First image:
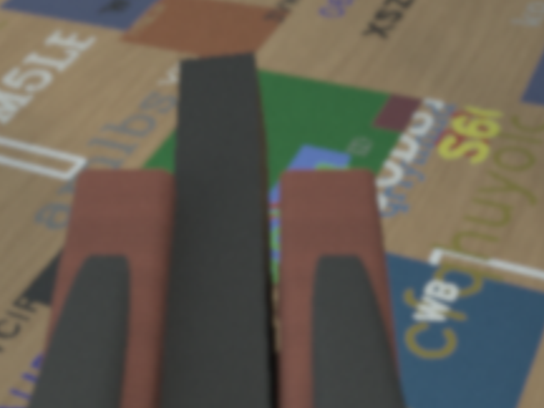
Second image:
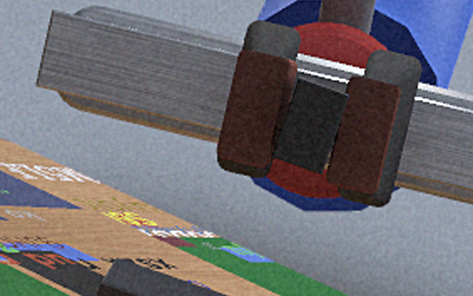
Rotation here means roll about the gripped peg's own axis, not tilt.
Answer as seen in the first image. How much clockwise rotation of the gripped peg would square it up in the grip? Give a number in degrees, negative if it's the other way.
6

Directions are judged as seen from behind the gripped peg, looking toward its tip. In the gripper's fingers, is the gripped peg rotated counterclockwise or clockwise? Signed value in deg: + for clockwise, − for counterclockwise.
-6

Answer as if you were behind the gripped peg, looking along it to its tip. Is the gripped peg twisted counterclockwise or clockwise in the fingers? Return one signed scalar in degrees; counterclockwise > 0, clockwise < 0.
6

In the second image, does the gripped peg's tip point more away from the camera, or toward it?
toward

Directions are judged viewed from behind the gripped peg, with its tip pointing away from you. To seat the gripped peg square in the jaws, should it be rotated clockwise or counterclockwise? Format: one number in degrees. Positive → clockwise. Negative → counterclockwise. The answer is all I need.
6
